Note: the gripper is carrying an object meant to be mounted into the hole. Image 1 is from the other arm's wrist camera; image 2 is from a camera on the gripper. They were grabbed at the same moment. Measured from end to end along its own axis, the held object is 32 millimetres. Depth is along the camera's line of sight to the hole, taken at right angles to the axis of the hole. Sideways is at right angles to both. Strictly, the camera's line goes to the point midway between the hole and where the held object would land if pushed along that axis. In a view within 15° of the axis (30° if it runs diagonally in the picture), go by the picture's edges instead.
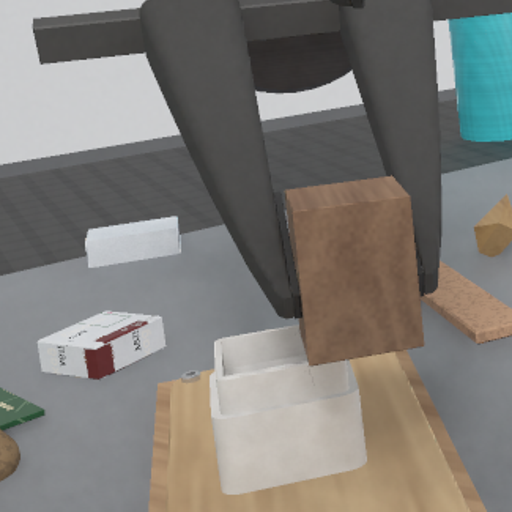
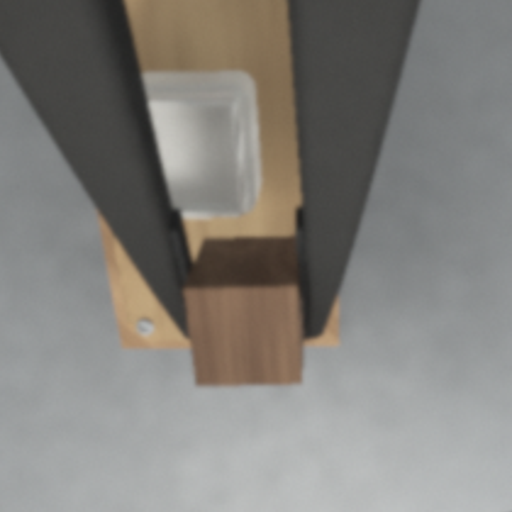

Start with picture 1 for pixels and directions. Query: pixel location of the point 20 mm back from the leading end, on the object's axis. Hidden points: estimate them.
(351, 249)
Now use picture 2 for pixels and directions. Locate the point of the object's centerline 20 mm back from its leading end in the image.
(249, 314)
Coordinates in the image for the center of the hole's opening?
(182, 161)
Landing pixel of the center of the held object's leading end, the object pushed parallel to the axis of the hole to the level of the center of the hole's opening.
(258, 269)
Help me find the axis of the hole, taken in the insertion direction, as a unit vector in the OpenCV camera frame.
[-0.01, -0.52, 0.86]
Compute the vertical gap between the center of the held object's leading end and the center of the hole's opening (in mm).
8.0
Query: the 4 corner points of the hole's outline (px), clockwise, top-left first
(121, 107), (229, 105), (238, 211), (138, 213)
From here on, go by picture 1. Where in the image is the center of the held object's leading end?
(360, 339)
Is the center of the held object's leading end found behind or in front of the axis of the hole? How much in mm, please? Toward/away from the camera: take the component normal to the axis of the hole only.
27.3 mm in front
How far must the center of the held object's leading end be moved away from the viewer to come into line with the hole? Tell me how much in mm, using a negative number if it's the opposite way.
27.3
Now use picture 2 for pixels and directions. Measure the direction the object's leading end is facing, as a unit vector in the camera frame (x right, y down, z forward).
[-0.02, -0.50, 0.87]
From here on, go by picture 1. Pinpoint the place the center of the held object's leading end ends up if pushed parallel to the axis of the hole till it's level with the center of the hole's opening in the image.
(364, 375)
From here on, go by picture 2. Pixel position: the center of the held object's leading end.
(256, 281)
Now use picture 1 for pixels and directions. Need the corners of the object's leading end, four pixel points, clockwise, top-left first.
(300, 333), (406, 315), (424, 346), (309, 367)
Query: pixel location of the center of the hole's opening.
(277, 347)
